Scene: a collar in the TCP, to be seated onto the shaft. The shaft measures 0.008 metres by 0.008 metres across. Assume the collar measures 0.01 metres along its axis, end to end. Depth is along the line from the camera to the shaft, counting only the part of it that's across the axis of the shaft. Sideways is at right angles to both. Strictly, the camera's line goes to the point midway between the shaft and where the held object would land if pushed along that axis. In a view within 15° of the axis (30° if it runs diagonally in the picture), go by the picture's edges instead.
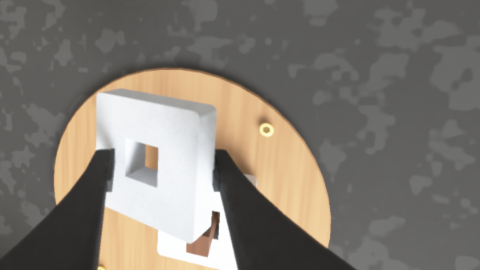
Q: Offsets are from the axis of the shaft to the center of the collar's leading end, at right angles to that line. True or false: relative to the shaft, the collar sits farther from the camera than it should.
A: False
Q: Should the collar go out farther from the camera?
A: Yes
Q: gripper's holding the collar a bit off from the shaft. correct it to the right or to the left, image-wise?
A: to the right
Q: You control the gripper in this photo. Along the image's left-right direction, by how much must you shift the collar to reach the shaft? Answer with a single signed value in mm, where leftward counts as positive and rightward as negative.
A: -22.9 mm
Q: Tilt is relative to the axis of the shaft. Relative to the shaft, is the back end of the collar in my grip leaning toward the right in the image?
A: No
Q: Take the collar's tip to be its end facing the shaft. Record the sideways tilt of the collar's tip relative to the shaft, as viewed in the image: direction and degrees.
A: Right, 18.5°
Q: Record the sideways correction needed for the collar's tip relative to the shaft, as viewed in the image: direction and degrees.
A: Left, 18.5°
